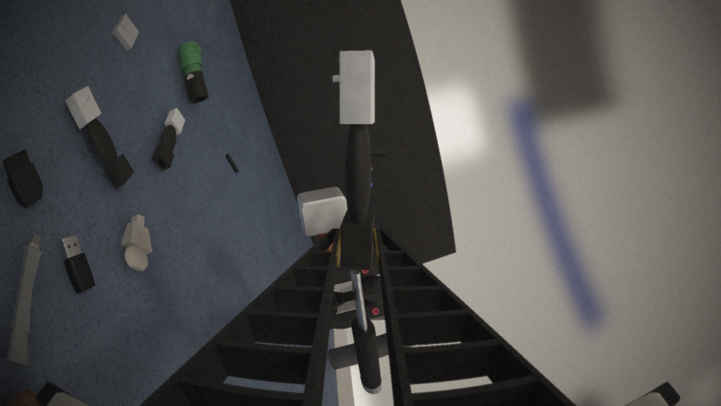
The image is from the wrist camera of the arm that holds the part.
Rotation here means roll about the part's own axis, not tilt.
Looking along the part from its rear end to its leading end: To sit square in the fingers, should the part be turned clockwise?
No
